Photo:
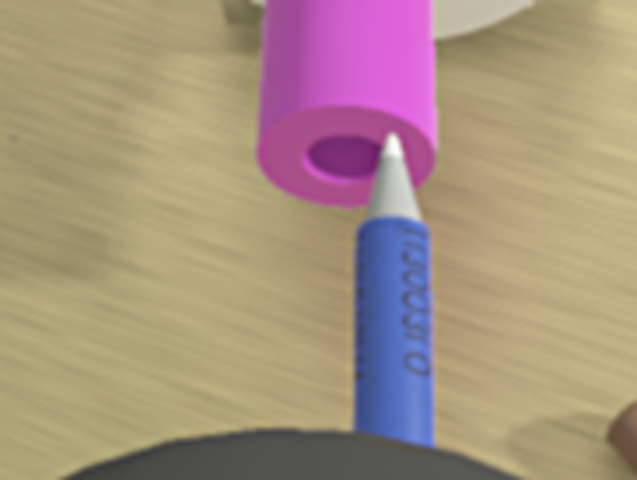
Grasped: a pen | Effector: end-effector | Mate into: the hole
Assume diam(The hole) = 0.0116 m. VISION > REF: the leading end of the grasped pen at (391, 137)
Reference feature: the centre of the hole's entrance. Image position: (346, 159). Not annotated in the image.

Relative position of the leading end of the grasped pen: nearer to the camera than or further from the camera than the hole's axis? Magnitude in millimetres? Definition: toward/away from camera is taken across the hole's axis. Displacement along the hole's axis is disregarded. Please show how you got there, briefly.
Leading end at (391, 137), hole at (346, 159)
Gap along the axis ≈ 1.8 mm
Pushed straight in, it lands at (391, 126)
Its miss has a component of 33.3 px nearer to the camera
Scale that way ≈ 4.09 px/mm
Offset = 33.3 / 4.09 = 8.1 mm
=> Nearer, 8.1 mm
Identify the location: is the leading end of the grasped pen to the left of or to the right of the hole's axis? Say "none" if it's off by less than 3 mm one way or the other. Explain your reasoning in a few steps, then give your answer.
Leading end at (391, 137), hole at (346, 159)
Gap along the axis ≈ 1.8 mm
Pushed straight in, it lands at (391, 126)
Its miss has a component of 45.1 px to the right
Scale that way ≈ 7.01 px/mm
Offset = 45.1 / 7.01 = 6.4 mm
=> Right
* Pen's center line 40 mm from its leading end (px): (393, 403)
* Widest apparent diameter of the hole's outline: 80 px
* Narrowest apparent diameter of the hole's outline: 45 px
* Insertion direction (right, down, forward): [-0.02, -0.89, 0.45]
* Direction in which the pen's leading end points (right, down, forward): [-0.02, -0.89, 0.45]
